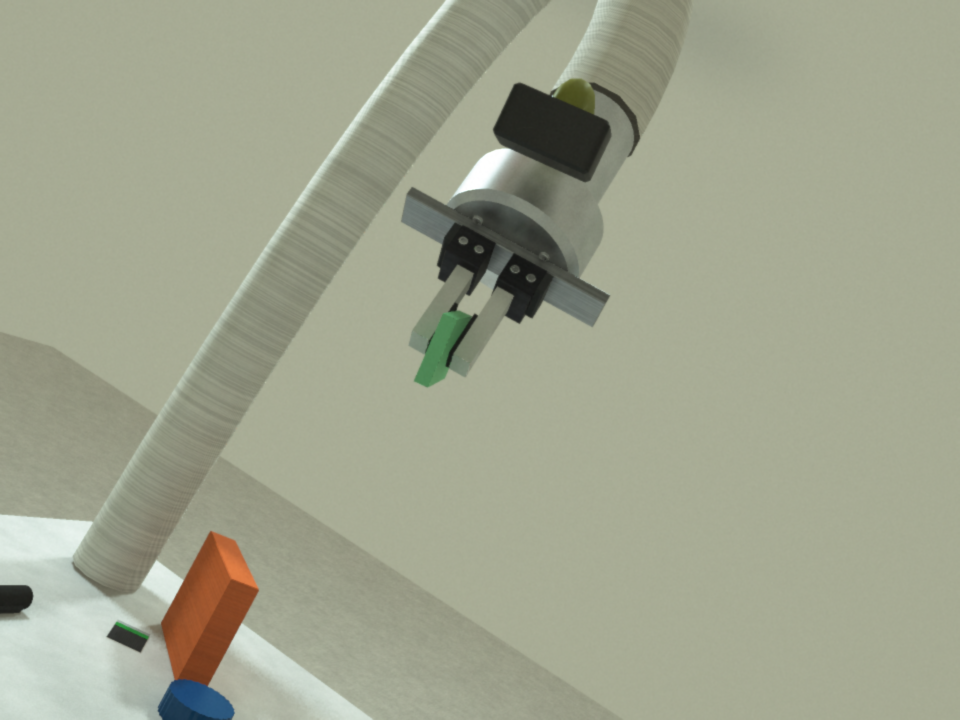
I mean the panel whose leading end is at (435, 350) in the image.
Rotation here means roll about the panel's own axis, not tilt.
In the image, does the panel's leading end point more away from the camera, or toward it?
toward
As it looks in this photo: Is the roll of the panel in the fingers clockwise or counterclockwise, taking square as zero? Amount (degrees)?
4.8° counterclockwise
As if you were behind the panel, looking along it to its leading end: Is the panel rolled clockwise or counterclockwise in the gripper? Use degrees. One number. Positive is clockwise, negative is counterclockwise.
4.8
